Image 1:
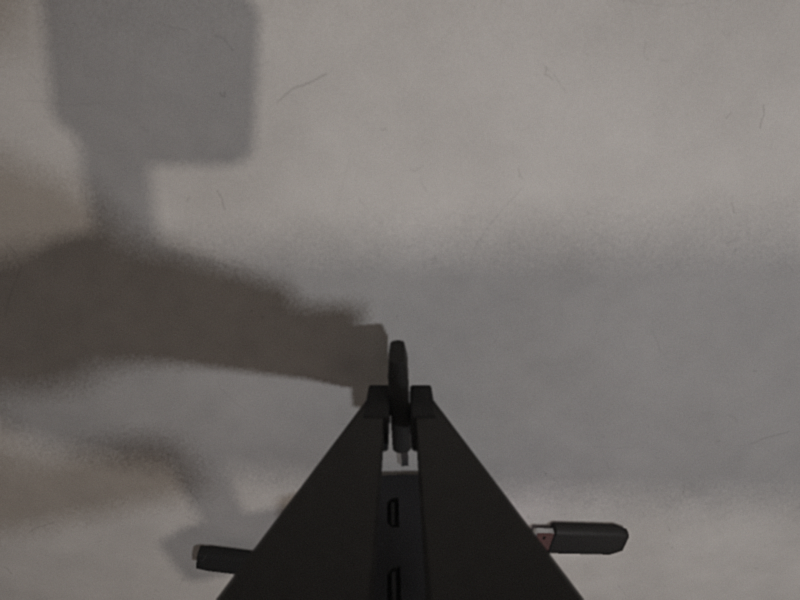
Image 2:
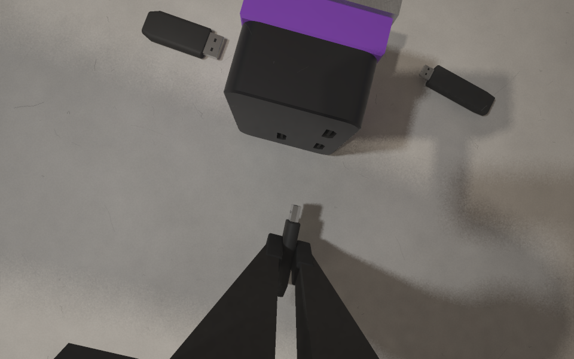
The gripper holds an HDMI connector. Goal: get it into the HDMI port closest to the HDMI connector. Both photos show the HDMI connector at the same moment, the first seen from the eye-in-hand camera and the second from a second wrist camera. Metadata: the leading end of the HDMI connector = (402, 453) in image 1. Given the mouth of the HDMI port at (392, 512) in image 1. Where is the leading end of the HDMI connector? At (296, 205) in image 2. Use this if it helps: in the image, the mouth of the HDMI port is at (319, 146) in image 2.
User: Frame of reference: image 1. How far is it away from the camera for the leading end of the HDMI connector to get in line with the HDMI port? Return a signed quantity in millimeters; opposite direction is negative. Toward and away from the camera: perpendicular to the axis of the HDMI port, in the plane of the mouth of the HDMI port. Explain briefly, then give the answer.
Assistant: Image 1: leading end at (402, 453), HDMI port at (392, 512)
Image 2: leading end at (296, 205), HDMI port at (319, 146)
Let g be the gap along the axis, d the offset away from image 1's camera, and s the offset to the right in image 1
s ≈ 4.1 mm
In image 1 it looks 21.2 mm out along the axis: 0.6 g + 0.8 d - 0.01 s = 21.2
In image 2 it looks 33.7 mm out along the axis: 0.98 g + 0.21 d - 0.02 s = 33.7
Solving: g = 34.3 mm, d = 0.8 mm
=> -0.8
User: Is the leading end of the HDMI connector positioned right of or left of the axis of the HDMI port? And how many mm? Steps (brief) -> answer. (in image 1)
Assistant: Leading end at (402, 453), HDMI port at (392, 512)
Gap along the axis ≈ 34.4 mm
Pushed straight in, it lands at (402, 510)
Its miss has a component of 9.6 px right
Scale that way ≈ 2.33 px/mm
Offset = 9.6 / 2.33 = 4.1 mm
=> right, 4.1 mm
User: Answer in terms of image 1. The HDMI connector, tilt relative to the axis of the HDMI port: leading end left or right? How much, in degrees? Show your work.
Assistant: Leading end at (402, 453)
30 mm back along its center line: (399, 392)
If it were straight, that would be at (403, 393)
The difference has a component of 3.6 px left
At about 2.74 px/mm, that's 3.6 / 2.74 = 1.3 mm
Its rear end leans asin(1.3 / 30) = 2° that way, so its leading end points right
=> right, 2°
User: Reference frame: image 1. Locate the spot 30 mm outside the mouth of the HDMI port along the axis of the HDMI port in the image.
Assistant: (392, 462)
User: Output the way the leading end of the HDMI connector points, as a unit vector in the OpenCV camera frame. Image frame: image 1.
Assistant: [0.04, 0.89, 0.46]
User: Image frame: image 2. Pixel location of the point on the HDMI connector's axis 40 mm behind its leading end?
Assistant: (281, 277)
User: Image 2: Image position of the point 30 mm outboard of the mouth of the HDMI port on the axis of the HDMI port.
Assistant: (305, 199)
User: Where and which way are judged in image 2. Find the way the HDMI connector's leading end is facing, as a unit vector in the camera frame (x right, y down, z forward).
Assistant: [0.21, -0.98, 0.05]
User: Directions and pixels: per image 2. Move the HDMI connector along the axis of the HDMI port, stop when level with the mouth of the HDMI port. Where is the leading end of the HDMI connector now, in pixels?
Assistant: (311, 145)
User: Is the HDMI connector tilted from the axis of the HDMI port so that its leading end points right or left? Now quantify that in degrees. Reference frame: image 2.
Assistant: left, 2°
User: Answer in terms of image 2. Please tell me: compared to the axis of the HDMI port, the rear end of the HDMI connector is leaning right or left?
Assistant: right
